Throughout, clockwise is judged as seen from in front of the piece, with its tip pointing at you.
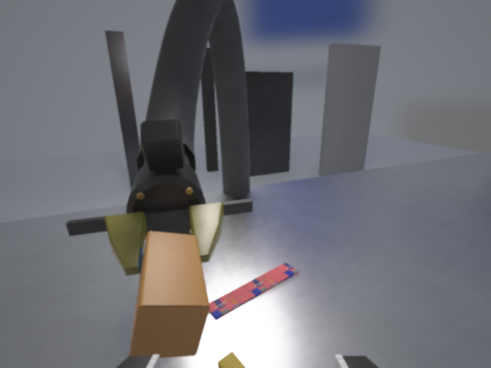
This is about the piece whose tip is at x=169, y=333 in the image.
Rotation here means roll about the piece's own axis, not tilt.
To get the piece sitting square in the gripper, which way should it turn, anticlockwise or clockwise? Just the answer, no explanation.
Anticlockwise
